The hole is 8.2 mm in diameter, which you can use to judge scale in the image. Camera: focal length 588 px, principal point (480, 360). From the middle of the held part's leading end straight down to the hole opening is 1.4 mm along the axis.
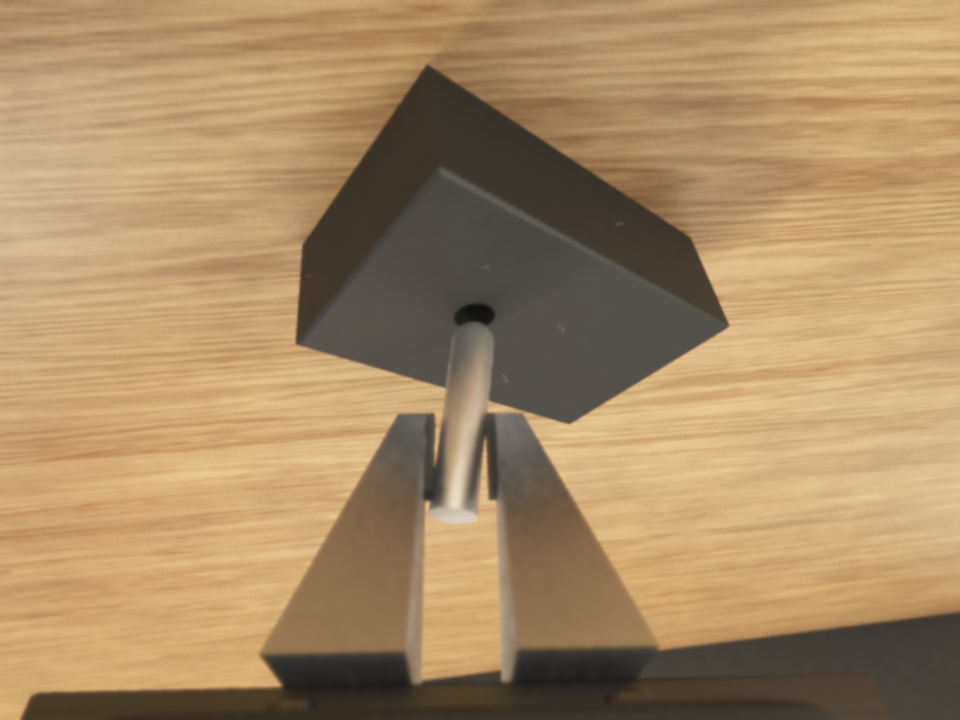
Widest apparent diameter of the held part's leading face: 19 px
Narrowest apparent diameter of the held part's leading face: 11 px
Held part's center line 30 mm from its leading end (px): (458, 470)
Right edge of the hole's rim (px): (495, 313)
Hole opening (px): (474, 316)
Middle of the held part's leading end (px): (475, 326)

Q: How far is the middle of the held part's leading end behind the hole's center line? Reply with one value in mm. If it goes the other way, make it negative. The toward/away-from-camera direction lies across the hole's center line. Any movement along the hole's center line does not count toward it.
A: 1.2

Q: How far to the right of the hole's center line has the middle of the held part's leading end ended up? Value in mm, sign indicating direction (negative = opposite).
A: -0.2

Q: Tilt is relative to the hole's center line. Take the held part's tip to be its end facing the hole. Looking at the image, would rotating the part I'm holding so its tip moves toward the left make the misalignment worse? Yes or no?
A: No

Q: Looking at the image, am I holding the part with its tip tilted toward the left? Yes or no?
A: No
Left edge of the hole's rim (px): (453, 319)
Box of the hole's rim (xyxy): [453, 303, 495, 329]
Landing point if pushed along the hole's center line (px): (474, 320)
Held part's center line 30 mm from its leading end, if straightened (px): (494, 468)
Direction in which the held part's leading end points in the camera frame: [0.09, -0.84, 0.54]
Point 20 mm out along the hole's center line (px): (487, 405)
